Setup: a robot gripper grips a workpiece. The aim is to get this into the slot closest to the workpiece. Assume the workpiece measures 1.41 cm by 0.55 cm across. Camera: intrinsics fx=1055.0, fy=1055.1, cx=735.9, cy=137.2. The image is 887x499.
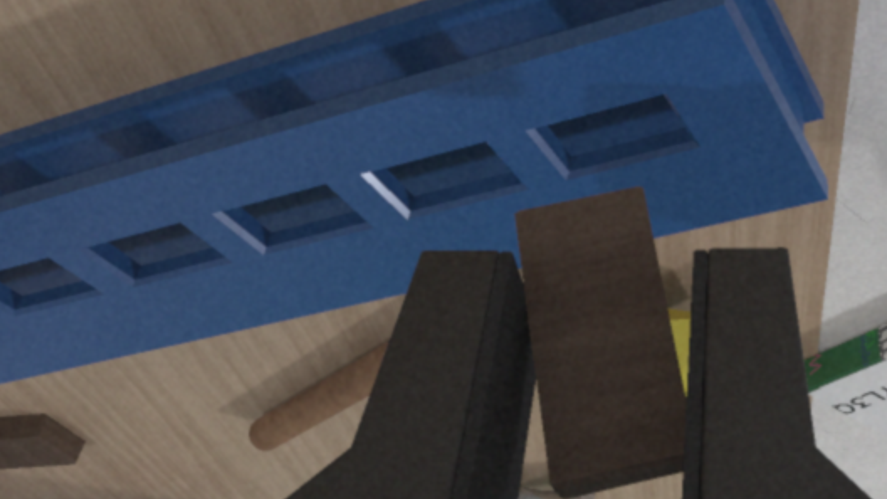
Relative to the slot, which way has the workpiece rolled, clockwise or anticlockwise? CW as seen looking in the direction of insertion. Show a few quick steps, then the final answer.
Across its tip, its midline runs from (523, 219) to (639, 195)
Matched to the slot, that would run from (530, 227) to (634, 187)
So it's rolled about 20° clockwise
Final answer: clockwise
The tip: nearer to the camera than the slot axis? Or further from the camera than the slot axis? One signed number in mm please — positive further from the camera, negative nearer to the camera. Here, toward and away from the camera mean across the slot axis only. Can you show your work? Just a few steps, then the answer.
Tip at (582, 207), slot at (613, 139)
Gap along the axis ≈ 15.0 mm
Pushed straight in, it lands at (596, 107)
Its miss has a component of 28.6 px nearer to the camera
Scale that way ≈ 5.41 px/mm
Offset = 28.6 / 5.41 = 5.3 mm
Final answer: -5.3
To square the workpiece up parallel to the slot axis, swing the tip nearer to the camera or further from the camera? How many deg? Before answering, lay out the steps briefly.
If it were straight, the workpiece would be seen about 53° from end-on
It's seen about 62° from end-on
Its back end leans 62 - 53 = 9° further from the camera, so its tip points nearer to the camera
Final answer: 9° further
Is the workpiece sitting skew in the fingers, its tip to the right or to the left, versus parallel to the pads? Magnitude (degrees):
13° left
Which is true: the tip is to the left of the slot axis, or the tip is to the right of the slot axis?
left
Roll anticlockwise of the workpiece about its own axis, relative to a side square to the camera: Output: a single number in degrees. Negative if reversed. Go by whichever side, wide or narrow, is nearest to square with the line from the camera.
4
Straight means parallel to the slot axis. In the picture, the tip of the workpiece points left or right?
left
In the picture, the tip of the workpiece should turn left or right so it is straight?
right
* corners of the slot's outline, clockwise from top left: (533, 132), (663, 98), (693, 145), (568, 176)
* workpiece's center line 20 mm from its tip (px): (611, 380)
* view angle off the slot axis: 49°
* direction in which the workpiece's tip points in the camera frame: [-0.22, -0.84, 0.50]
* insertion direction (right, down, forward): [0.02, -0.75, 0.66]
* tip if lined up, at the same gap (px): (601, 237)
